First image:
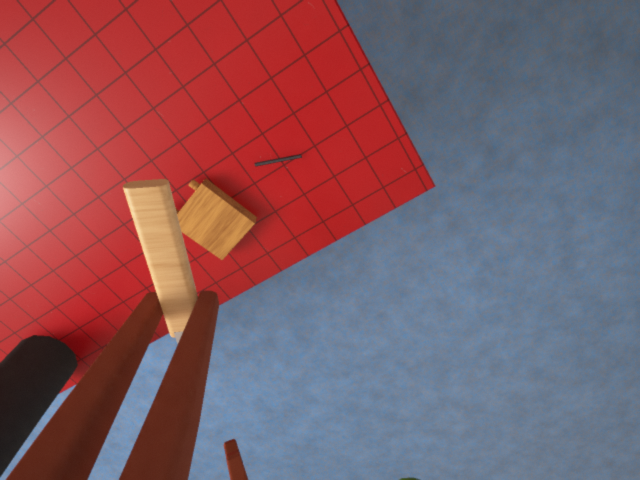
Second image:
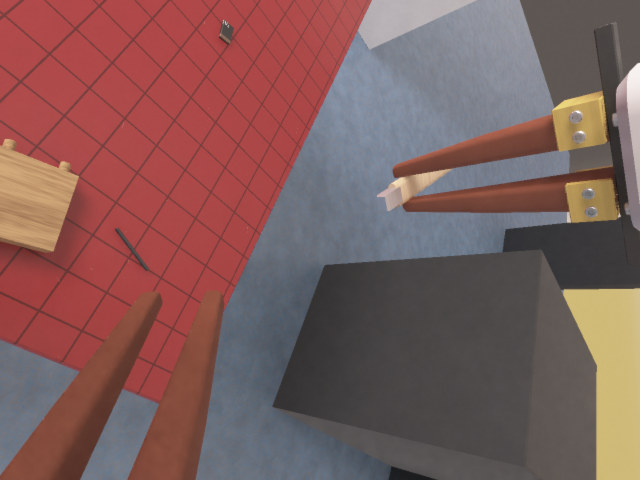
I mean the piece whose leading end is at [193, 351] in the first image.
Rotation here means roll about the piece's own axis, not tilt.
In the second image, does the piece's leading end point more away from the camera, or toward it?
Toward
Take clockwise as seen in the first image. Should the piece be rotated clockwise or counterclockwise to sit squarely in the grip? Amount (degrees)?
8 deg clockwise
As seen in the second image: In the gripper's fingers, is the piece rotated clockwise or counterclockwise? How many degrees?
8 deg clockwise
